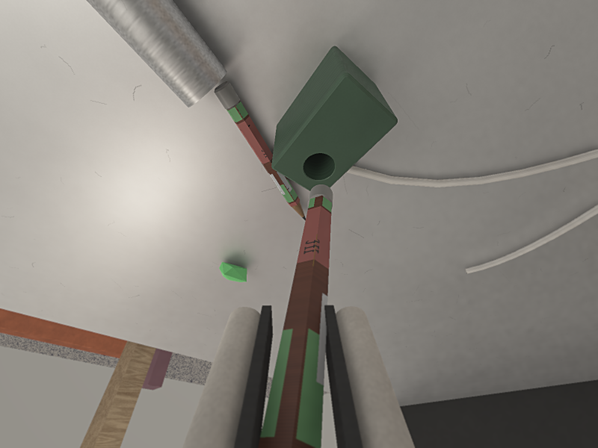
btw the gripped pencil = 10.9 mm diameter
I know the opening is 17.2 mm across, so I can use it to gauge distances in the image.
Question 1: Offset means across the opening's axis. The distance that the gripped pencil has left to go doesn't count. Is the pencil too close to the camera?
Yes.

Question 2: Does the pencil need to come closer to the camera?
No.

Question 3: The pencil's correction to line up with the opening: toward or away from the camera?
Away

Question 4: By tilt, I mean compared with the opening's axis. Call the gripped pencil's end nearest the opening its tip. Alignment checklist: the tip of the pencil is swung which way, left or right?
right

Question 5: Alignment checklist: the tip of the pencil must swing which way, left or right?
left

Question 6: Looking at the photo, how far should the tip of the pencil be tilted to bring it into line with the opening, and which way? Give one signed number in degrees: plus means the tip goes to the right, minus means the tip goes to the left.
-5.6°

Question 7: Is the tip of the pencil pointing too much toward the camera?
No

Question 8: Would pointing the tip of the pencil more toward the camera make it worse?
No

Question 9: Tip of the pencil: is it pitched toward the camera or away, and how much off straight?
Away, 15.0°
